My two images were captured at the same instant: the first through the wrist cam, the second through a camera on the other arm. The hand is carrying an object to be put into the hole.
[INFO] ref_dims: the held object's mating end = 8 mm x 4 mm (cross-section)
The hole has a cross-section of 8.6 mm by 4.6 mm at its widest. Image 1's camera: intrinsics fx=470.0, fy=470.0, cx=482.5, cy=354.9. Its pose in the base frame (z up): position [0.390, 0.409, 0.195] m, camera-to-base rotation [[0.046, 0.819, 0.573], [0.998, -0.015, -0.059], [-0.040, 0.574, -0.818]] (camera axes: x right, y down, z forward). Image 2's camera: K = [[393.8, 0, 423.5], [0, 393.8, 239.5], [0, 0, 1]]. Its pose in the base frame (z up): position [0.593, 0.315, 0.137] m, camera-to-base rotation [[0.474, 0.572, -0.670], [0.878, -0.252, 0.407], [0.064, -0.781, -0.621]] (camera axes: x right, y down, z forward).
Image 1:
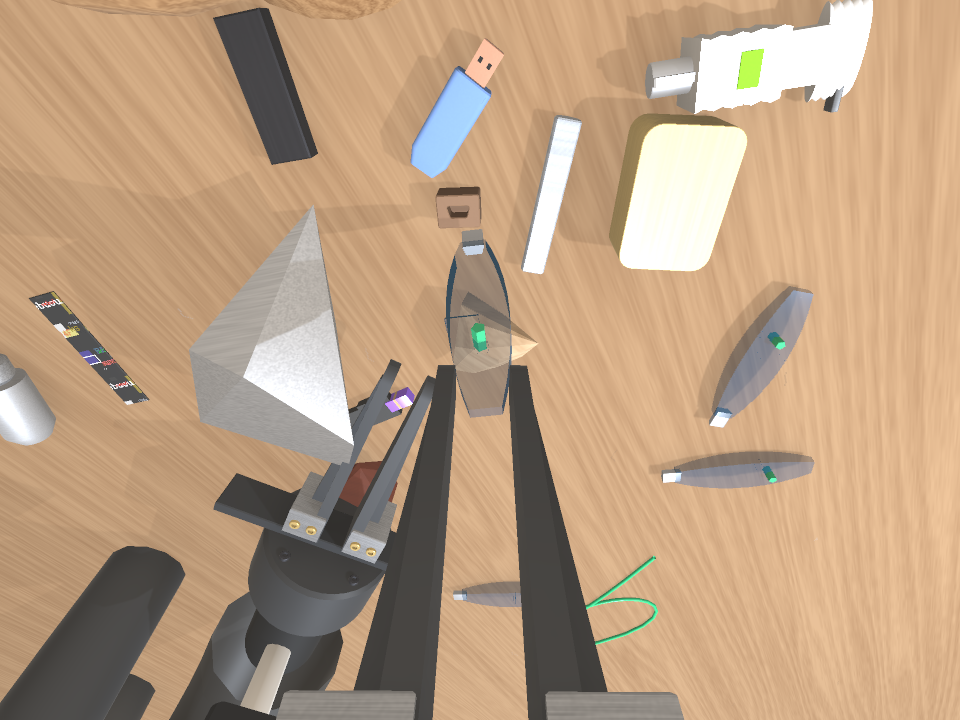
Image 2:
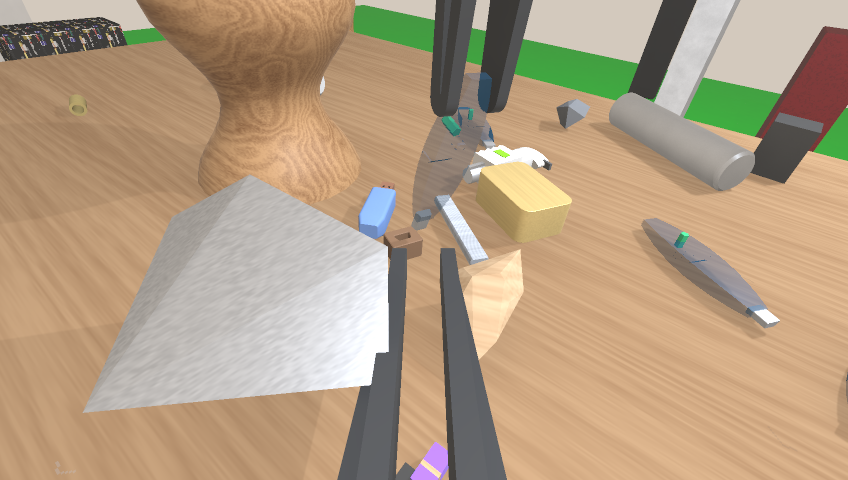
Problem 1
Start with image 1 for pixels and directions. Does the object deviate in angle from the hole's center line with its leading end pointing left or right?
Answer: left

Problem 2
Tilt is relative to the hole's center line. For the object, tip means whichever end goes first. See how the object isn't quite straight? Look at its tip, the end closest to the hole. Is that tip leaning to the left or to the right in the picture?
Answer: Left

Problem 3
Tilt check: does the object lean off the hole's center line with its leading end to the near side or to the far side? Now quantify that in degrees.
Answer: near side, 14 degrees

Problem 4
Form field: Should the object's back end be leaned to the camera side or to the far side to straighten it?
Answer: The back end should be leaned 14° to the camera side.

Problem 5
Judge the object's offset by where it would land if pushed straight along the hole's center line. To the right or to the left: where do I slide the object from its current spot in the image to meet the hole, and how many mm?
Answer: To the left, 7.2 mm

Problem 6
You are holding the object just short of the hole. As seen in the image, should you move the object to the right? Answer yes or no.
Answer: No

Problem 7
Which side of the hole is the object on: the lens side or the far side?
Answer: the far side

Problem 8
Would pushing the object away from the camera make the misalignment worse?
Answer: Yes

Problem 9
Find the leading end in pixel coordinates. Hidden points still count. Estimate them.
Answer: (472, 234)

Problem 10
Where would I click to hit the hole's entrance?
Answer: (458, 212)

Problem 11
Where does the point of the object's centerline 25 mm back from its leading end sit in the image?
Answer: (475, 277)

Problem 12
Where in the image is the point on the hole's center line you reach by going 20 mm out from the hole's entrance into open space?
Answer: (453, 230)

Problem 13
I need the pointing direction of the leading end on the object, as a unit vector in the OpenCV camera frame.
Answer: [-0.06, -0.77, 0.64]

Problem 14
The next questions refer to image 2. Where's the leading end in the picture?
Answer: (419, 226)

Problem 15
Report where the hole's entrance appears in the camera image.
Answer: (403, 236)

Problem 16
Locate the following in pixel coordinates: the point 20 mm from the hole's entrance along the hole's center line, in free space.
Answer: (404, 203)

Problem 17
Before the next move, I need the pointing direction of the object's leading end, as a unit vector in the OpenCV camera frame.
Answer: [-0.26, 0.62, 0.74]

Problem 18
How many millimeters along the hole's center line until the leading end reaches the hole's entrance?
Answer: 8.6 mm

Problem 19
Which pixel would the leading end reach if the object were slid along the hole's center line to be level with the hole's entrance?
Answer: (418, 239)

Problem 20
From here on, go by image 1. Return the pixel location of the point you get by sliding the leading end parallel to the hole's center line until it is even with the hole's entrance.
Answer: (473, 226)
